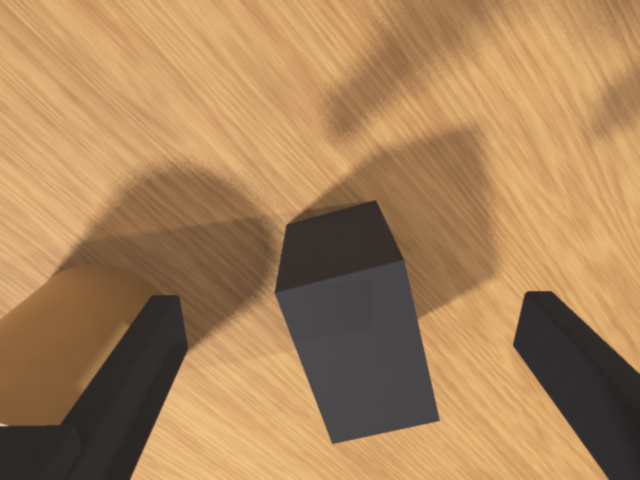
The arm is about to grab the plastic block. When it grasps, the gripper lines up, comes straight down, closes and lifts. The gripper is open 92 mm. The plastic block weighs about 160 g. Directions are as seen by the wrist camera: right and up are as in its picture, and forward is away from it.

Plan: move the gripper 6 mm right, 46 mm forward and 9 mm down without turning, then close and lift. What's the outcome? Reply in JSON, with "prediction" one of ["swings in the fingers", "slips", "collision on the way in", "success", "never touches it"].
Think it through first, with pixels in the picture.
Open fingertips: (238, 322) and (474, 319)
Their height above the table: 41 mm
Way in: clear.
The fingers overlap it by 20 mm from their tips.
Width at the pads: 48 mm
Once gripped, the pads press on it about 10° from head-on.
Weight: about 160 g
Center of mass: (355, 313), 4 mm horizontally from the middle of where it's gripped
The pads can hold that.
Answer: {"prediction": "success"}

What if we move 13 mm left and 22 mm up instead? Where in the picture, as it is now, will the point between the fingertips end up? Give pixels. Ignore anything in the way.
(304, 243)

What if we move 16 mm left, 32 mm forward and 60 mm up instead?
(300, 133)
